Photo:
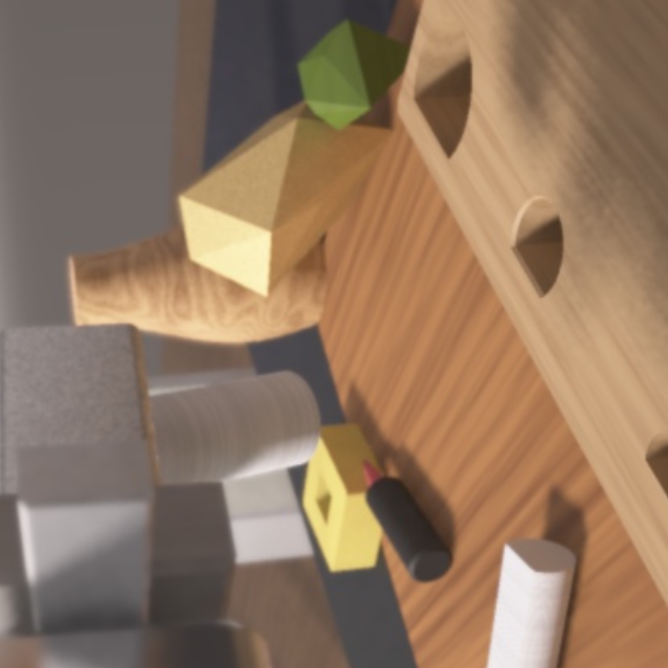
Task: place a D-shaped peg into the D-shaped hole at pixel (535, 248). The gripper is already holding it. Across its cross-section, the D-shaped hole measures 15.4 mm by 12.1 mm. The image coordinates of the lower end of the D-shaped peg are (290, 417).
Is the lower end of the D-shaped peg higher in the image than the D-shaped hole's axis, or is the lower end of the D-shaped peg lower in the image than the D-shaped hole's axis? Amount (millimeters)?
23.6 mm lower
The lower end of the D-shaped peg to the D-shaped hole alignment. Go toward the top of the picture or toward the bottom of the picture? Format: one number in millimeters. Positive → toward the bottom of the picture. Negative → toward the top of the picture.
-23.6
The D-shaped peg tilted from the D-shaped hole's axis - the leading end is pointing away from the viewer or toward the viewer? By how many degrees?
20 degrees away
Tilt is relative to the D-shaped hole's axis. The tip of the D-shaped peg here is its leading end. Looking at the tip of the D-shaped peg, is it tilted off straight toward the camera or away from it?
Away
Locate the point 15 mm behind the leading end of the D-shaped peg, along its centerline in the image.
(211, 434)
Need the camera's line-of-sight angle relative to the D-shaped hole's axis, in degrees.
61
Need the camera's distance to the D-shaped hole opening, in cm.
17.4 cm
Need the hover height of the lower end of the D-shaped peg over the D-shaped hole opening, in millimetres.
43.1
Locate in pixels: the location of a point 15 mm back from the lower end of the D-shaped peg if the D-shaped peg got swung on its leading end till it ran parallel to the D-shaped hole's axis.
(199, 426)
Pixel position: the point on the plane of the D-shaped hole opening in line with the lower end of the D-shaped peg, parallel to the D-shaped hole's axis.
(543, 393)
